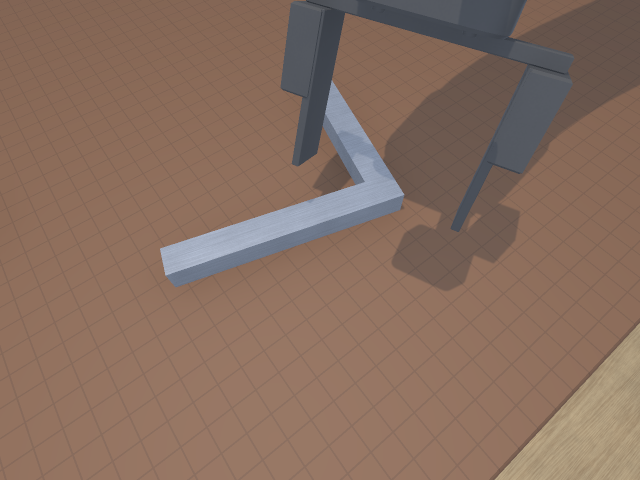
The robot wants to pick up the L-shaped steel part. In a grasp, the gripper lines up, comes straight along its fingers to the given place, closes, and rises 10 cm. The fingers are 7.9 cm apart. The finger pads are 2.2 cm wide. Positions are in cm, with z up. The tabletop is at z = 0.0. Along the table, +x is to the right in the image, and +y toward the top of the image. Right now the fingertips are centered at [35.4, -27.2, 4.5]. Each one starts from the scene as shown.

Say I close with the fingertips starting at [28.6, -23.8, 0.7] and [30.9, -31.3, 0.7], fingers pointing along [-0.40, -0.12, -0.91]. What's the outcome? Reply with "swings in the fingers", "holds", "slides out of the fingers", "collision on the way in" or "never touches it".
holds

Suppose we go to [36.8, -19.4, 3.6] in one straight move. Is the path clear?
Yes.

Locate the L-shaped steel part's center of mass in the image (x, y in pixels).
[313, 181]
